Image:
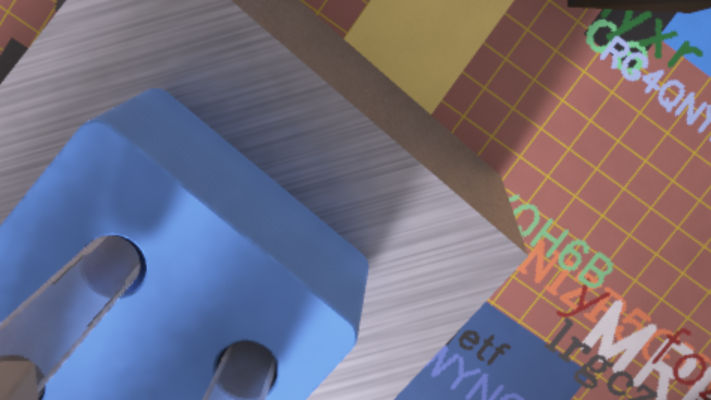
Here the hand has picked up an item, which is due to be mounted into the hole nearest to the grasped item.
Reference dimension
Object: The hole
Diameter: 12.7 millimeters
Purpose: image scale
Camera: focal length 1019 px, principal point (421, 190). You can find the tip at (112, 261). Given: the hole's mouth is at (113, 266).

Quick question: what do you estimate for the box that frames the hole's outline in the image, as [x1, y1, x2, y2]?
[82, 235, 145, 296]
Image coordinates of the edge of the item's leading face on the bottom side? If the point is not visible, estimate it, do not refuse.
(114, 286)
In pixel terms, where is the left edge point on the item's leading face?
(86, 261)
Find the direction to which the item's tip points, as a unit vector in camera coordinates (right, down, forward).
[0.00, -0.23, 0.97]
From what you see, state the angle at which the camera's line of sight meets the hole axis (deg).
24°
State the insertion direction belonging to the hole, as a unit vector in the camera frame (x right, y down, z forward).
[0.00, -0.23, 0.97]
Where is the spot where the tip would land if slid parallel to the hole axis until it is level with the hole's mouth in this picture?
(120, 253)
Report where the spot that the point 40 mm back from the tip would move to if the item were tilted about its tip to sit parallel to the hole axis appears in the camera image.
(36, 339)
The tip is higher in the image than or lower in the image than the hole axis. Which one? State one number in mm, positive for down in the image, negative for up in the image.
-3
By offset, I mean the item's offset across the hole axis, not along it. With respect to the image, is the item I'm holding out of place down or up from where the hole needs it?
up
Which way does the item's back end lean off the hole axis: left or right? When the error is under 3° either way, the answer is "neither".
neither
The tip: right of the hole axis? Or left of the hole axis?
Right
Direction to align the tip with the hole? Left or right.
Left
